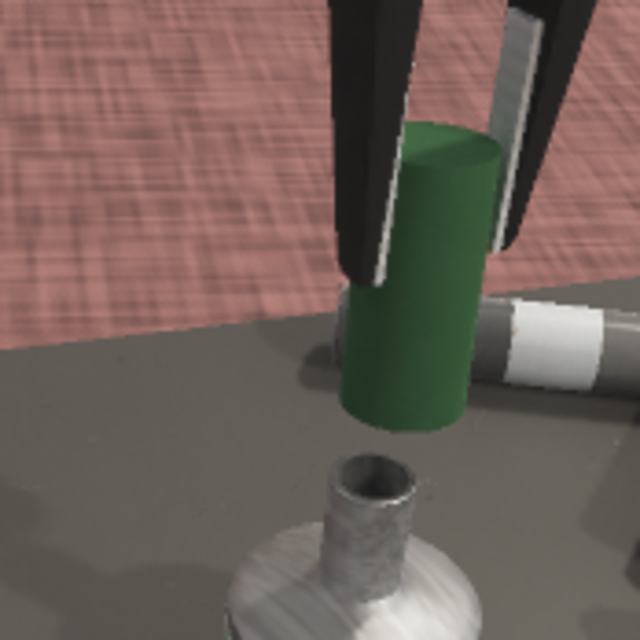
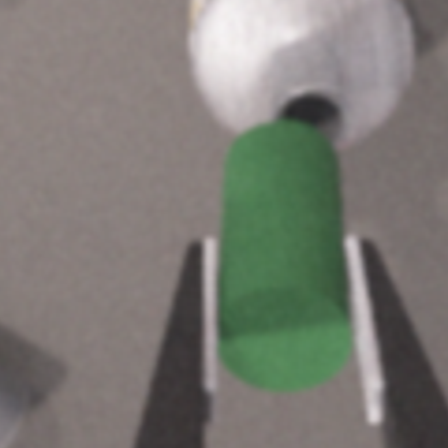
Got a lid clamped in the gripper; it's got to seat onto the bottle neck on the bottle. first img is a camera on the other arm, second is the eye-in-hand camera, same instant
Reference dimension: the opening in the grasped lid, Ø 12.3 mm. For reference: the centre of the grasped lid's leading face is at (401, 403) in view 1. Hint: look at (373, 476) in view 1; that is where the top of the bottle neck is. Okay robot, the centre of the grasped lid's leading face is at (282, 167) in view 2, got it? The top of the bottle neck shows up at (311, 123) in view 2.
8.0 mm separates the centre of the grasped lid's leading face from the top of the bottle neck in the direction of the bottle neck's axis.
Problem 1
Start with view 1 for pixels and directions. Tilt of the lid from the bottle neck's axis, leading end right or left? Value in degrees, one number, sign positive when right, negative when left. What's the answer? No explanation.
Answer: 2.0
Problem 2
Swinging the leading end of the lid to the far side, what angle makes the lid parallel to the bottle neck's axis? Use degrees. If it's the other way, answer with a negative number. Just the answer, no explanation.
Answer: 6.3
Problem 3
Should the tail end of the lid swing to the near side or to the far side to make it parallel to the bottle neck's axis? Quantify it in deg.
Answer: 6.3 degrees to the near side
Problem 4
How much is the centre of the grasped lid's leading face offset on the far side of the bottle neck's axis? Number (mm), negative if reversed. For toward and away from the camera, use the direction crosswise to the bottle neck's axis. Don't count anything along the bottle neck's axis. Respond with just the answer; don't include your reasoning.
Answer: 4.4
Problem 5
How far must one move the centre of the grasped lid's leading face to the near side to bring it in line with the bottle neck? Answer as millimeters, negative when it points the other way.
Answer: 4.4
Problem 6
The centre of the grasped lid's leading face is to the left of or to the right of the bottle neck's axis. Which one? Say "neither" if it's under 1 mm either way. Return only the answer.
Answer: right
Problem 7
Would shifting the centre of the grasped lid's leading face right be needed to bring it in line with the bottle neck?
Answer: no
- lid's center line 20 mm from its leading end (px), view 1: (419, 244)
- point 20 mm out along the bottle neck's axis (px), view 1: (394, 333)
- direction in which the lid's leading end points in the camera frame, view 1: [-0.06, 0.82, 0.57]
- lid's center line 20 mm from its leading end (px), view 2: (282, 270)
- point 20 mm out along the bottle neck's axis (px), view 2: (323, 202)
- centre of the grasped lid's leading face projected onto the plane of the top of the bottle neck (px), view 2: (279, 137)
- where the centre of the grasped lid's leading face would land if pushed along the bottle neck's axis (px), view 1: (393, 457)
